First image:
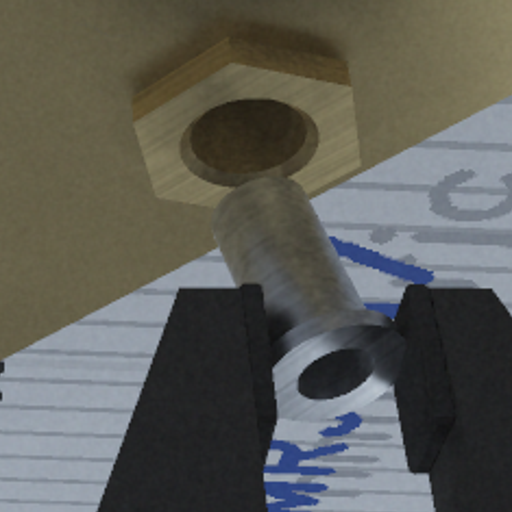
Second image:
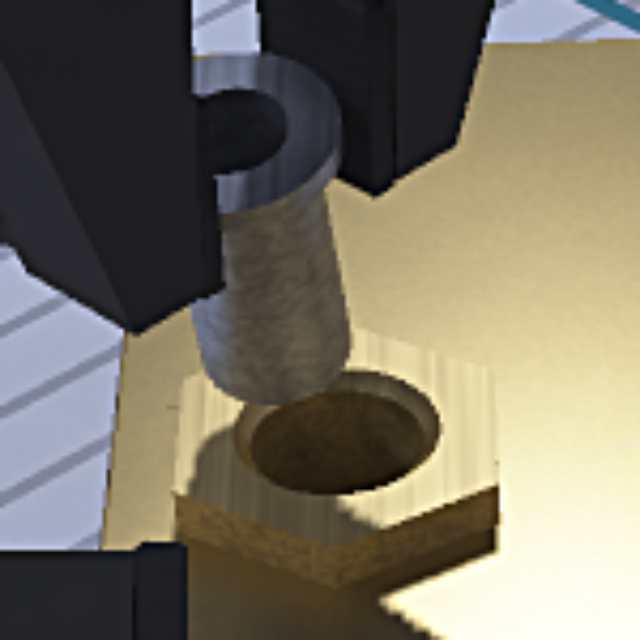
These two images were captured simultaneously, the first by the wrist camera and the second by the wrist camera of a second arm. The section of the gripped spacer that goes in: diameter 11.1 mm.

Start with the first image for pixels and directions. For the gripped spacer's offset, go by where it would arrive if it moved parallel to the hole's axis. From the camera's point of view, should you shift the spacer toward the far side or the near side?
The near side

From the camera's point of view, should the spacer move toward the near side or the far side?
Toward the near side.

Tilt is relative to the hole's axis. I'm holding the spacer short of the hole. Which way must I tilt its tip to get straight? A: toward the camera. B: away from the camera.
A

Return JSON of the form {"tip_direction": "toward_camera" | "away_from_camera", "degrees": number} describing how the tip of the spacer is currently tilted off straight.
{"tip_direction": "away_from_camera", "degrees": 4.1}

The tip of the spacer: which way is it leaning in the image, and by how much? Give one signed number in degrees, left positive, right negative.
13.8°
